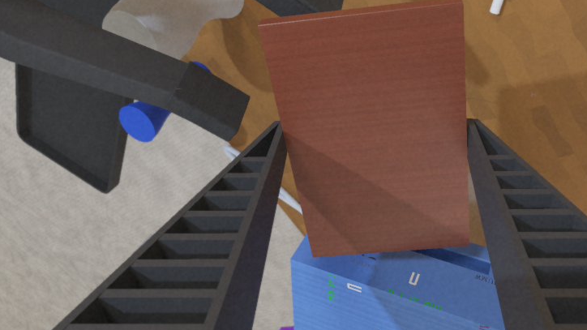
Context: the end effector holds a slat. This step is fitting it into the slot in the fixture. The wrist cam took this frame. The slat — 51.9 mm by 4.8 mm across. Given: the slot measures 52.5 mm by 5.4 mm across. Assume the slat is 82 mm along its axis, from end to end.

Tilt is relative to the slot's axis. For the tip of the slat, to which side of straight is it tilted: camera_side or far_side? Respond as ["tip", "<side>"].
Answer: ["tip", "camera_side"]
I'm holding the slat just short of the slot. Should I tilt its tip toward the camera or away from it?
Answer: Away from the camera.
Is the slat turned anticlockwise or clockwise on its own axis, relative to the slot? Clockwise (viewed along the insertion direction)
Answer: Anticlockwise
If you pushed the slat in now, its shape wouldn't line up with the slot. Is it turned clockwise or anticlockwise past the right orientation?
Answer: It's turned anticlockwise past it.
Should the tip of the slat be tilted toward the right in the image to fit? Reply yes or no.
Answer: no
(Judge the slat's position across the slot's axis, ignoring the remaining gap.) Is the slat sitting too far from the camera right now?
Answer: No
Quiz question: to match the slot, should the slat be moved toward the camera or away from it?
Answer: Away from it
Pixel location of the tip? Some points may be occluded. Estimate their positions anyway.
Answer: (390, 247)
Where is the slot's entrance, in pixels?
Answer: (416, 245)
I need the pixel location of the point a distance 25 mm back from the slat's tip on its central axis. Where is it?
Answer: (382, 188)
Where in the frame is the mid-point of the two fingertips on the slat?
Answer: (375, 131)
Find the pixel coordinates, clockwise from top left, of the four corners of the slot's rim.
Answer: (351, 219), (491, 262), (488, 273), (345, 229)
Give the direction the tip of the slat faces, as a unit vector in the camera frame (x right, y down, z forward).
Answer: [0.12, 0.85, 0.51]
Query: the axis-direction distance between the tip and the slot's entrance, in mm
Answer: 8.0
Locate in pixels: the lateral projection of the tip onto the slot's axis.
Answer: (418, 229)
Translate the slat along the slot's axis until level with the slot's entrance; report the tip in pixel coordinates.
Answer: (388, 263)
